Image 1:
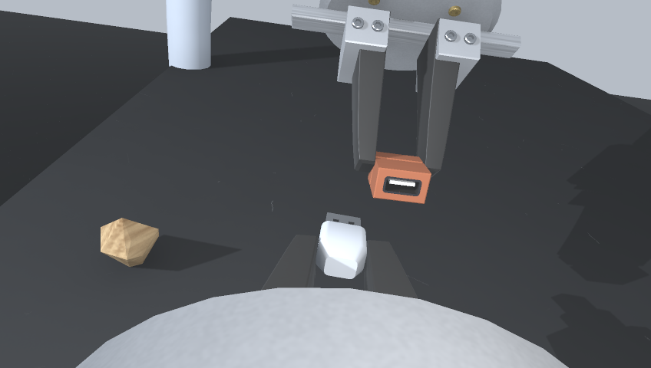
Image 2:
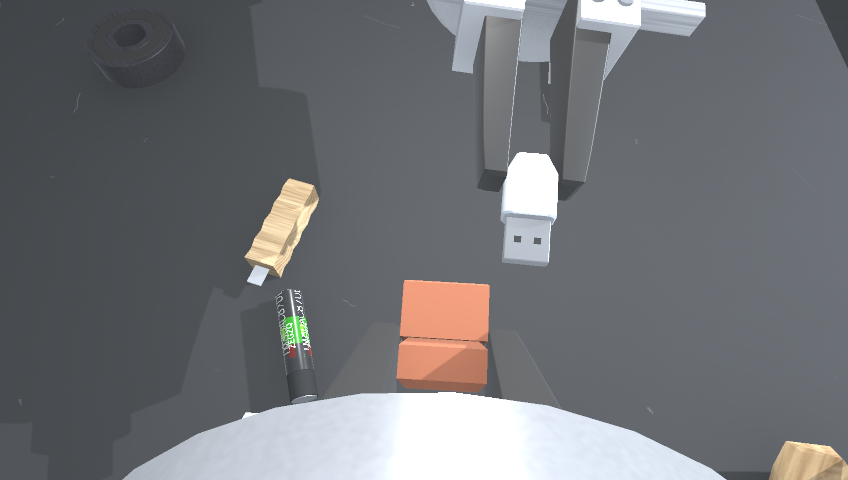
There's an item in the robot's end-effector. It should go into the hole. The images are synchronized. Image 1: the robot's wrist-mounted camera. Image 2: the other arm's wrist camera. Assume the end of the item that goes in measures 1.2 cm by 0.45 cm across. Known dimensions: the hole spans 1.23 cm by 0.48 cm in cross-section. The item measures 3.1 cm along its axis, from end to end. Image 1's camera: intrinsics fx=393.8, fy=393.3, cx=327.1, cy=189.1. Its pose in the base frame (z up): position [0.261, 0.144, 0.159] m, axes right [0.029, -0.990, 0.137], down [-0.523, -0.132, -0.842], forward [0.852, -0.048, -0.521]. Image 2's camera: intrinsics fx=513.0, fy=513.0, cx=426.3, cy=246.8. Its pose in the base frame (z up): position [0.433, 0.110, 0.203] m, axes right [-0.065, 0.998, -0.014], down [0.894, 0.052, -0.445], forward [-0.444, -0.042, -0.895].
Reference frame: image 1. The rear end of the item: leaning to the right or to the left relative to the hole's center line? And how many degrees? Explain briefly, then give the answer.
Tip at [342, 220]
30 mm back along its center line: [340, 266]
If it were straight, that would be at [346, 266]
The difference has a component of 5.2 px to the left
At about 3.5 px/mm, that's 5.2 / 3.5 = 1.5 mm
Its rear end leans asin(1.5 / 30) = 3° that way, so its tip points to the right
So: left, 3 degrees
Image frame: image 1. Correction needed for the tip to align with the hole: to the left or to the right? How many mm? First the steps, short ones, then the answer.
Tip at [342, 220], hole at [402, 186]
Gap along the axis ≈ 10.4 mm
Pushed straight in, it lands at [341, 208]
Its miss has a component of 63.9 px to the left
Scale that way ≈ 2.68 px/mm
Offset = 63.9 / 2.68 = 23.8 mm
So: right, 23.8 mm
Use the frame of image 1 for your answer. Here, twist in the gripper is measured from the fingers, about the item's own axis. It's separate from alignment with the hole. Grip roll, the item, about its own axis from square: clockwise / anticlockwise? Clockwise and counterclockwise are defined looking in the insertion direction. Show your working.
Across its tip, its midline runs from [326, 217] to [359, 223]
Square in the fingers, that would run from [326, 219] to [359, 221]
So it's rolled about 6° clockwise
So: clockwise
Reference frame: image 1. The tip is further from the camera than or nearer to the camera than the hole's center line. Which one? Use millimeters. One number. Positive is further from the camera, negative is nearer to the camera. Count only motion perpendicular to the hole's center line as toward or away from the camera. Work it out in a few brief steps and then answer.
Image 1: tip at [342, 220], hole at [402, 186]
Image 2: tip at [525, 262], hole at [446, 287]
Let g be the gap along the axis, d the offset away from image 1's camera, and s the offset to the right in image 1
s ≈ -23.9 mm
In image 1 it looks 2.1 mm out along the axis: 0.4 g + 0.9 d + 0.19 s = 2.1
In image 2 it looks 7.7 mm out along the axis: 0.98 g - 0.19 d + 0.08 s = 7.7
Solving: g = 10.3 mm, d = 2.8 mm
So: 2.8
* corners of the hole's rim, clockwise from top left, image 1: [387, 178], [419, 182], [417, 194], [384, 190]
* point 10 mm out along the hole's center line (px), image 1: [407, 196]
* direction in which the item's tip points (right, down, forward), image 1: [0.06, -0.36, 0.93]
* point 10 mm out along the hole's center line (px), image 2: [448, 247]
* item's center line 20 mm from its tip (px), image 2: [529, 193]
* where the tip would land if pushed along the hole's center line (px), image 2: [524, 301]
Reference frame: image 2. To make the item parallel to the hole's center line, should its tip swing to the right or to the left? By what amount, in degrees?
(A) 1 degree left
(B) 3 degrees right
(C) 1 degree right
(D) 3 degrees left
B
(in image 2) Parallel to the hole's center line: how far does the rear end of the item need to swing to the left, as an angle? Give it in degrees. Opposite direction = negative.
3
